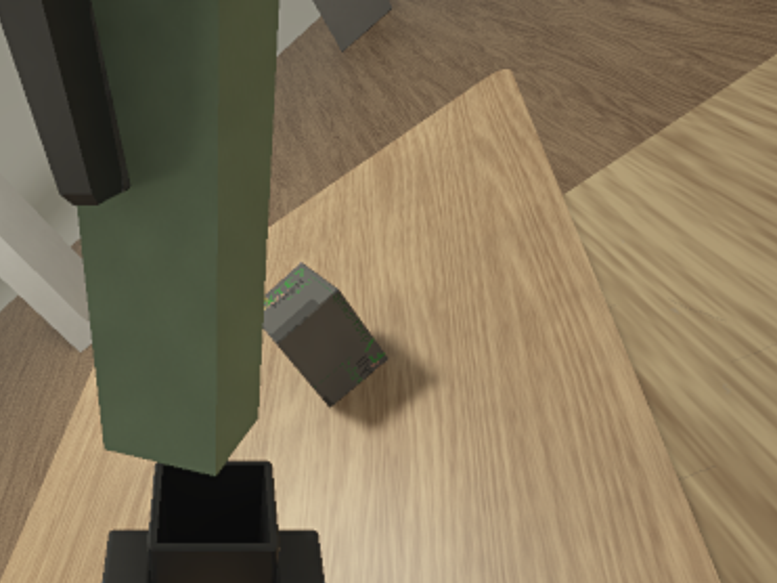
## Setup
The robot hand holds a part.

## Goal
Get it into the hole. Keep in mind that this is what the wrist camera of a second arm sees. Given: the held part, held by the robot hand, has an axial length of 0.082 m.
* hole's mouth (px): [213, 501]
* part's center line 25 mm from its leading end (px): [180, 280]
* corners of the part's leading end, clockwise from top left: [103, 449], [158, 398], [258, 418], [215, 475]
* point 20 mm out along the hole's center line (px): [213, 416]

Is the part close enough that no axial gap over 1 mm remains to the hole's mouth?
no
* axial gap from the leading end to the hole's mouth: 17.0 mm
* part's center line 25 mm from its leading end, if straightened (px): [178, 294]
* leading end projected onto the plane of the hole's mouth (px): [187, 503]
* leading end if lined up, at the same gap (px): [213, 430]

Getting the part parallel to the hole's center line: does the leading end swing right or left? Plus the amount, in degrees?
1 degree right

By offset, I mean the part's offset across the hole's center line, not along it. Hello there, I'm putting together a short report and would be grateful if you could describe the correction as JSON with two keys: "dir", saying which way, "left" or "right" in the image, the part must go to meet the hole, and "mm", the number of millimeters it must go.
{"dir": "right", "mm": 4.9}

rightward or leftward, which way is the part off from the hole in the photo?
leftward

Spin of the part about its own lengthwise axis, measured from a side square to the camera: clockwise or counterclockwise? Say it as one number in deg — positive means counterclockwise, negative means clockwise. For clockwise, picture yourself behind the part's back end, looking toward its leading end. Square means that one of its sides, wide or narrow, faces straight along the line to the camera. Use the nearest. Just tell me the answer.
-25

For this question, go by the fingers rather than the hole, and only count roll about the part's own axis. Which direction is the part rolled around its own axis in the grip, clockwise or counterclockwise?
counterclockwise

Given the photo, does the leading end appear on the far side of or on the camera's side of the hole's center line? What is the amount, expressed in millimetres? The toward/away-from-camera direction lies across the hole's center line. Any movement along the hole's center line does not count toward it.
0.5 mm to the camera's side

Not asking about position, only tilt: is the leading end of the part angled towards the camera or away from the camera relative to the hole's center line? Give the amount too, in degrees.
10 degrees towards

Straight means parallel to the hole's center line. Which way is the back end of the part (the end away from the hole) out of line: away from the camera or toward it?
Away from the camera

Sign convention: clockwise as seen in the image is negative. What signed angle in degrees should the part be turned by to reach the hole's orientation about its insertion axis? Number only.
23
